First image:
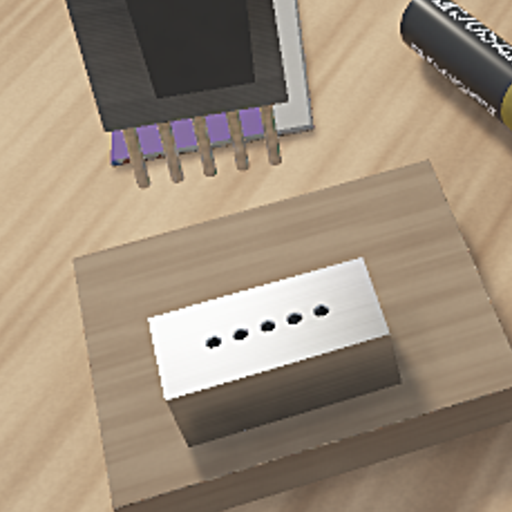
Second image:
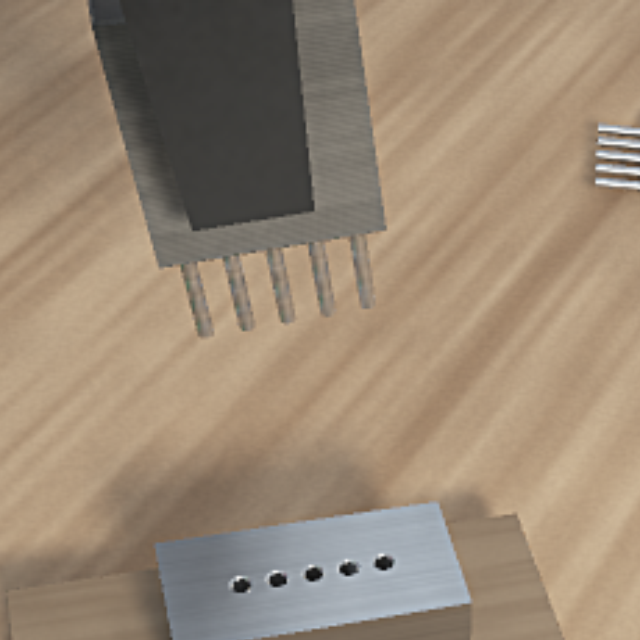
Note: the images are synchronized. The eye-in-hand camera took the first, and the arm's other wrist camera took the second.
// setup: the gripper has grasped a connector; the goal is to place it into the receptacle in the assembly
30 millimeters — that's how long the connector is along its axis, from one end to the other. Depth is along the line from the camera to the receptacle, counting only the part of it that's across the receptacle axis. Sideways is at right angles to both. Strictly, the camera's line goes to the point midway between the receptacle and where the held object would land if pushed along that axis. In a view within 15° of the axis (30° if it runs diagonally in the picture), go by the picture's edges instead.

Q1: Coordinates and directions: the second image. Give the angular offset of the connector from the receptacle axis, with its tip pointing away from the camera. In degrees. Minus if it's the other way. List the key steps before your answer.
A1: Tip at (287, 318)
10 mm back along its center line: (267, 222)
If it were straight, that would be at (280, 220)
The difference has a component of 0.7 px toward the camera
At about 7.3 px/mm, that's 0.7 / 7.3 = 0.1 mm
Its rear end leans asin(0.1 / 10) = 1° that way, so its tip points away from the camera
Final answer: 1
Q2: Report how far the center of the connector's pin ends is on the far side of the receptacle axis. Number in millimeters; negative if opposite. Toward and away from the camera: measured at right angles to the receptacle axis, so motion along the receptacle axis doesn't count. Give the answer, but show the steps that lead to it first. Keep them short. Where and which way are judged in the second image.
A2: The second image: tip at (287, 318), receptacle at (313, 573)
The first image: tip at (210, 172), receptacle at (267, 326)
Let g be the gap along the axis, d the offset away from the second image's camera, and s the offset to the right in the second image
s ≈ -0.4 mm
In the second image it looks 22.1 mm out along the axis: 0.68 g + 0.73 d = 22.1
In the first image it looks 17.3 mm out along the axis: 0.71 g - 0.7 d + 0.12 s = 17.3
Solving: g = 28.3 mm, d = 3.9 mm
Final answer: 3.9
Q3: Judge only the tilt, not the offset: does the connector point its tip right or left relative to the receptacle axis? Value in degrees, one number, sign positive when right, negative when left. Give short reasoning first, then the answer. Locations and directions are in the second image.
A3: Tip at (287, 318)
10 mm back along its center line: (267, 222)
If it were straight, that would be at (280, 220)
The difference has a component of 12.2 px left
At about 12.53 px/mm, that's 12.2 / 12.53 = 1.0 mm
Its rear end leans asin(1.0 / 10) = 6° that way, so its tip points right
Final answer: 6
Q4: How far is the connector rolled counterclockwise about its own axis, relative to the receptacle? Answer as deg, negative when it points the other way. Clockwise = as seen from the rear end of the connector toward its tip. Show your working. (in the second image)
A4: Across its tip, its midline runs from (198, 334) to (375, 303)
Matched to the receptacle, that would run from (198, 335) to (375, 302)
So it's rolled about 1° clockwise
Final answer: -1
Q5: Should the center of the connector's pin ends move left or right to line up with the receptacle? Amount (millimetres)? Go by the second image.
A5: right, 0.4 mm
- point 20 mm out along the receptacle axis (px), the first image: (225, 208)
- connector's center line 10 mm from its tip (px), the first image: (193, 95)
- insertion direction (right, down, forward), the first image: [0.07, 0.60, 0.80]
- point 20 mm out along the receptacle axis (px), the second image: (301, 419)
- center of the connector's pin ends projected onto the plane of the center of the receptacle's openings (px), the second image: (306, 546)
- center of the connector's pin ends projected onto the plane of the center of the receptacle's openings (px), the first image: (273, 346)
